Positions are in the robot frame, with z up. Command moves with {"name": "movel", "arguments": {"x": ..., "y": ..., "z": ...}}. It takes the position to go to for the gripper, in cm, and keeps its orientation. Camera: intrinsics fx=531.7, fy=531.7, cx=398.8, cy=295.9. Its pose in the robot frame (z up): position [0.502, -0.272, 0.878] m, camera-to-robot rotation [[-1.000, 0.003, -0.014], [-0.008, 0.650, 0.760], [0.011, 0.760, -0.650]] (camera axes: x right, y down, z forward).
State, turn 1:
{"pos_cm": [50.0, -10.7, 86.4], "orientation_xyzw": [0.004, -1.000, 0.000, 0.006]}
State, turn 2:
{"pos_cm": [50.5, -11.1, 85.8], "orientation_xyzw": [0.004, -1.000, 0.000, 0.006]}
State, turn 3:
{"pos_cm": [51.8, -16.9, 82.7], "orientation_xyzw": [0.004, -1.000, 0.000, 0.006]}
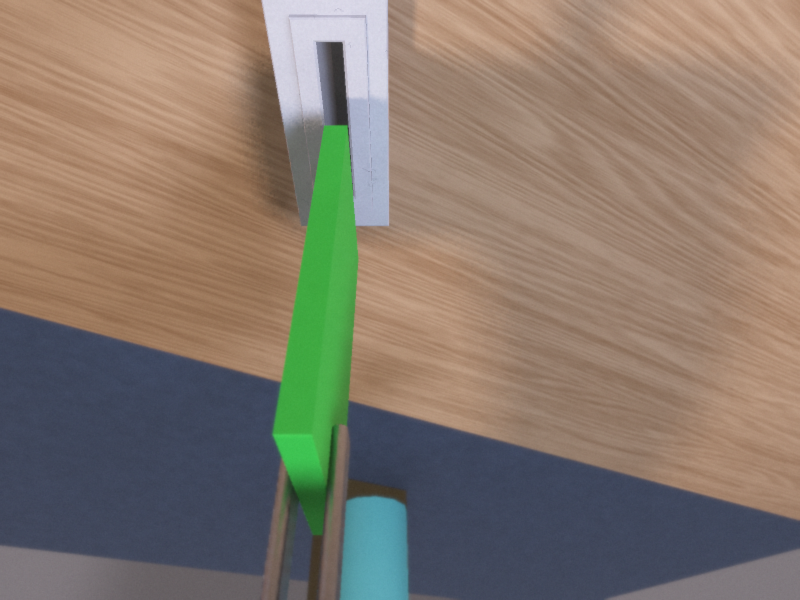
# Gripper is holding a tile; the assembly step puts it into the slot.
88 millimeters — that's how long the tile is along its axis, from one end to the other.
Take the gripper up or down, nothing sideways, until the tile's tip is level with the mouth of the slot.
{"name": "movel", "arguments": {"x": 51.8, "y": -16.9, "z": 81.1}}
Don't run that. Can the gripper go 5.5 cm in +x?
{"name": "movel", "arguments": {"x": 57.3, "y": -16.9, "z": 82.7}}
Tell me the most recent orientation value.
[0.004, -1.000, 0.000, 0.006]
